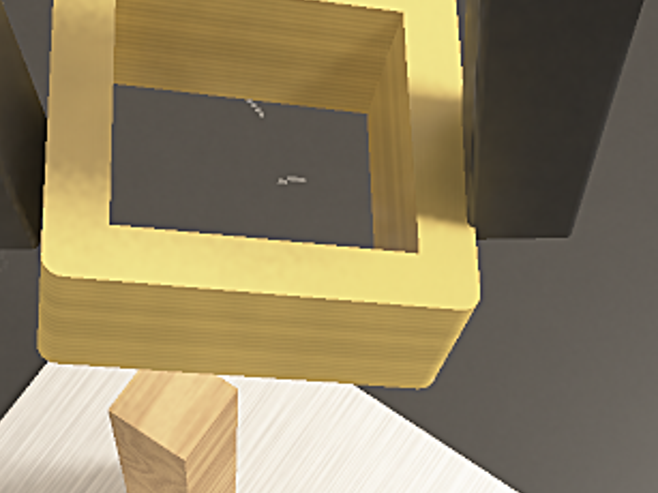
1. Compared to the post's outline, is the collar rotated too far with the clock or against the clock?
against

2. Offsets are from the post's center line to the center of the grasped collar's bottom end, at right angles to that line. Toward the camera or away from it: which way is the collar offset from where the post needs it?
Away

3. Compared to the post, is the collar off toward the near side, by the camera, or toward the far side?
Toward the far side, 1.1 mm.

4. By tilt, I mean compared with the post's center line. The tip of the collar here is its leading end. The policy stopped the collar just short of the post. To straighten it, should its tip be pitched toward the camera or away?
Its tip should be pitched away from the camera.

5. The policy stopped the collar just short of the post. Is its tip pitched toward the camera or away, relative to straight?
Its tip is pitched toward the camera.

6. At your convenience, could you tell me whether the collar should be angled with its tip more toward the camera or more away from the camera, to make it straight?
Away

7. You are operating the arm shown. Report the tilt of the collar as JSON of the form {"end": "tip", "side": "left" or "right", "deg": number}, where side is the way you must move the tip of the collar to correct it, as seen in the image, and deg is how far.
{"end": "tip", "side": "right", "deg": 8}

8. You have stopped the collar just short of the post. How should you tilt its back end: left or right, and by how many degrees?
Left, 8°

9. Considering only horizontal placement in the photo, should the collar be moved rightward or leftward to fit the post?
It should be moved leftward.
